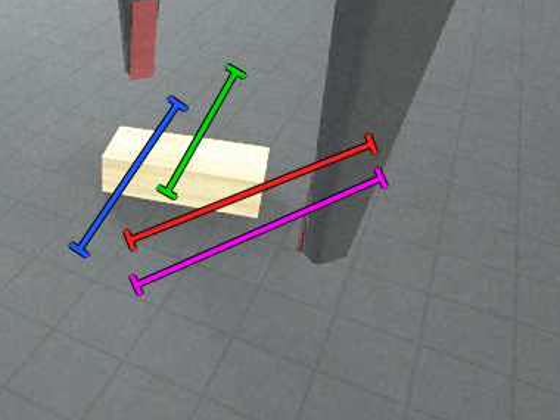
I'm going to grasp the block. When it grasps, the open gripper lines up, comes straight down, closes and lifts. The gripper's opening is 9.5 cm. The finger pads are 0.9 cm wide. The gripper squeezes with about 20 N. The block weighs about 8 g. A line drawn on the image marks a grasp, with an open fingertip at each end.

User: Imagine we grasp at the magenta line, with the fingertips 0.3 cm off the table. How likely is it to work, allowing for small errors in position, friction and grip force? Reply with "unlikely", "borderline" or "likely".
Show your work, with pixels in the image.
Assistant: Open fingertips: [136, 285] and [381, 177]
Way in: clear.
Between the pads: nothing. They close 0.3 cm to the side of it.
Answer: unlikely
